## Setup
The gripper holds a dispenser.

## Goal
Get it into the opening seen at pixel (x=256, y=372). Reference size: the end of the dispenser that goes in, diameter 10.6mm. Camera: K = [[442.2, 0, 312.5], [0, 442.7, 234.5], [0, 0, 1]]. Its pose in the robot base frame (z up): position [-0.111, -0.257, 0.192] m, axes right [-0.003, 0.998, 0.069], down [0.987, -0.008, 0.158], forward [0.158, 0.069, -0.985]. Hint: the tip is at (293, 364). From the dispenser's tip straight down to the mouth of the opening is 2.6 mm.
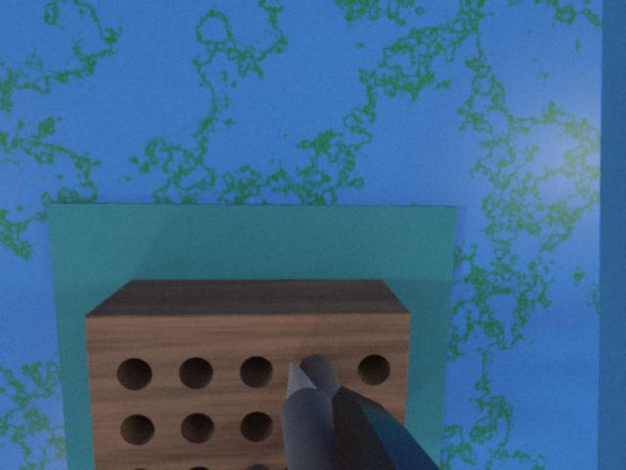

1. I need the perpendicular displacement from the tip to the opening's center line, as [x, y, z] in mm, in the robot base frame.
[3.7, -12.4, 0.0]
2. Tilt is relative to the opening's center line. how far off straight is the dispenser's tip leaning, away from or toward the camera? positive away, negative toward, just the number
+10°
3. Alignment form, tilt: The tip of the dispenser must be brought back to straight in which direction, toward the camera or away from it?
The tip must be brought back 10° toward the camera.
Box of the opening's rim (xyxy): [239, 356, 273, 387]
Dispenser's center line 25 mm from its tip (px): (300, 388)
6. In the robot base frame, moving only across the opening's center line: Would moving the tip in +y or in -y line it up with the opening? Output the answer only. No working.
-y
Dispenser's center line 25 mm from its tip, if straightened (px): (295, 404)
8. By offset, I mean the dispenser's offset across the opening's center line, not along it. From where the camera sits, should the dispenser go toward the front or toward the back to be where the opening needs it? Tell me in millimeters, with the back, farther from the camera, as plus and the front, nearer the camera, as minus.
+4.2 mm
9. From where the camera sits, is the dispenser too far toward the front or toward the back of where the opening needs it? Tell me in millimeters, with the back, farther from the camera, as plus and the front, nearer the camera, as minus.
-4.2 mm
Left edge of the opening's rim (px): (239, 371)
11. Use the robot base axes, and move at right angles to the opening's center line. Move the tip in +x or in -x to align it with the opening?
+x
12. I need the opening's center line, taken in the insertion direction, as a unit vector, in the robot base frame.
[0.00, 0.00, -1.00]
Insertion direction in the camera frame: [-0.07, -0.16, 0.99]
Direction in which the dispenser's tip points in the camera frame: [-0.12, 0.02, 0.99]
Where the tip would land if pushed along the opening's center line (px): (293, 361)
